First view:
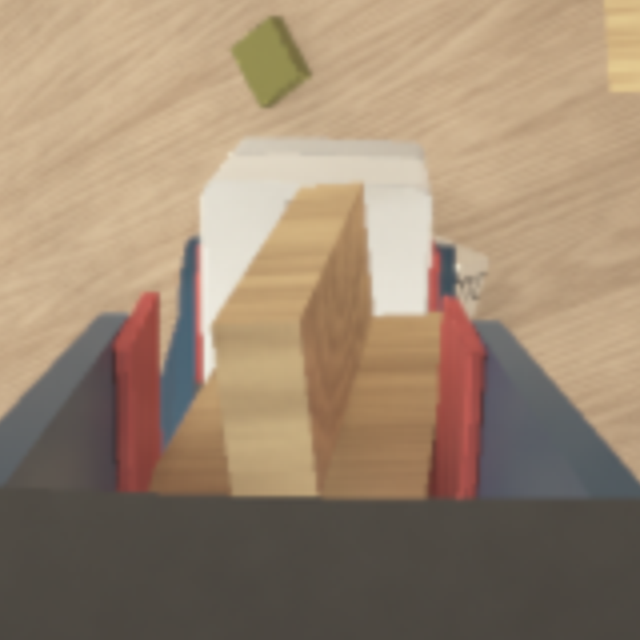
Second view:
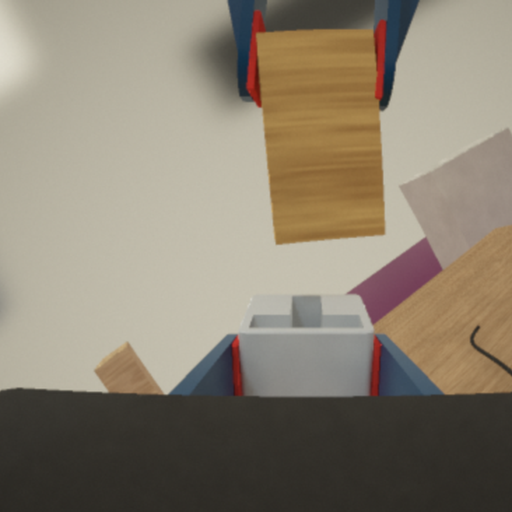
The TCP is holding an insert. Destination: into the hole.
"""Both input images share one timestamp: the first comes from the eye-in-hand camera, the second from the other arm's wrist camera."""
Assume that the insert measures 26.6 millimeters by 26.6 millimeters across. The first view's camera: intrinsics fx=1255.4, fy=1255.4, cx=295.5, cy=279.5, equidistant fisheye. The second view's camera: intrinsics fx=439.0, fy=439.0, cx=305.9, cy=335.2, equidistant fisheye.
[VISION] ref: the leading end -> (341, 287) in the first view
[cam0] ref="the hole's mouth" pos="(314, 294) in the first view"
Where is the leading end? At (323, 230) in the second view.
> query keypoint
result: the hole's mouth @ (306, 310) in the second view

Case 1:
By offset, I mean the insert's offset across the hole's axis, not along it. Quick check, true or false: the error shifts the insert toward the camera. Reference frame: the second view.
False
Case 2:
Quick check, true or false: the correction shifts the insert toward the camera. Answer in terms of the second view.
True
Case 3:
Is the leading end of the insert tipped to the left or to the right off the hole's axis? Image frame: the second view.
right
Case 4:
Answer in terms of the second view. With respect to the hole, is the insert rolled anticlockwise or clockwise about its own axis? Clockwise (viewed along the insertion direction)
anticlockwise
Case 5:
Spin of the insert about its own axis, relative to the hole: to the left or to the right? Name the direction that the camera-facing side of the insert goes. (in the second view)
right
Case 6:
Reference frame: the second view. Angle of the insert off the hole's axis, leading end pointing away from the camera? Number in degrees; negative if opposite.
3
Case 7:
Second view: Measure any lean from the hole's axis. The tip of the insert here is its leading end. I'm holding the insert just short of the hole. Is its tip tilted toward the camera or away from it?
Away from the camera.
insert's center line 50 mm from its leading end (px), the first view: (271, 463)
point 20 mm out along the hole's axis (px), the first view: (304, 336)
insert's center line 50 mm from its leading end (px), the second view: (308, 44)
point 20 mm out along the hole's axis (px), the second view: (306, 234)
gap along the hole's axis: 20 mm
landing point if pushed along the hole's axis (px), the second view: (322, 302)
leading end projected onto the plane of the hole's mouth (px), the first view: (347, 249)
